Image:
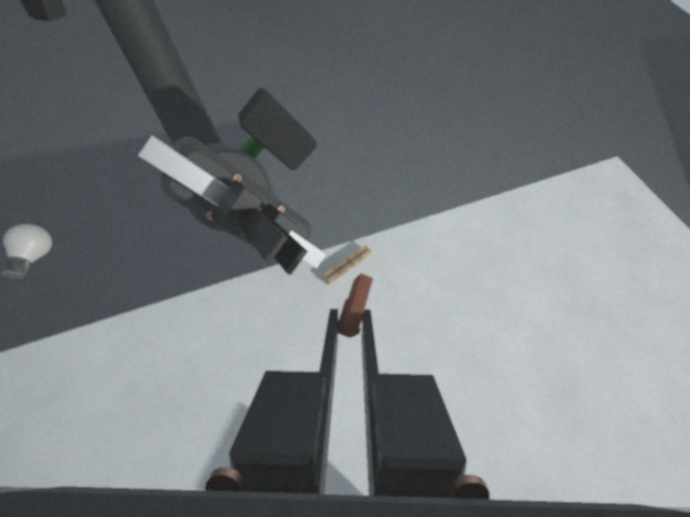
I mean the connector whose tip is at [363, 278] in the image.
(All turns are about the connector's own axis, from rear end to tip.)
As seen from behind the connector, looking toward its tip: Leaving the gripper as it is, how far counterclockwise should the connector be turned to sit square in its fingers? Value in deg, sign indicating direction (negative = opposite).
18.5
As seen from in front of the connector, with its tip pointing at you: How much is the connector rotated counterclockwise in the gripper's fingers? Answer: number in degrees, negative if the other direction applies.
18.5
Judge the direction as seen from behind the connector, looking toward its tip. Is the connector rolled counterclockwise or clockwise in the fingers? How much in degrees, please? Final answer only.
Clockwise, 18.5°
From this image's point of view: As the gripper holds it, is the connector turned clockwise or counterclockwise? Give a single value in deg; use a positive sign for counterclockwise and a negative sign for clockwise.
-18.5
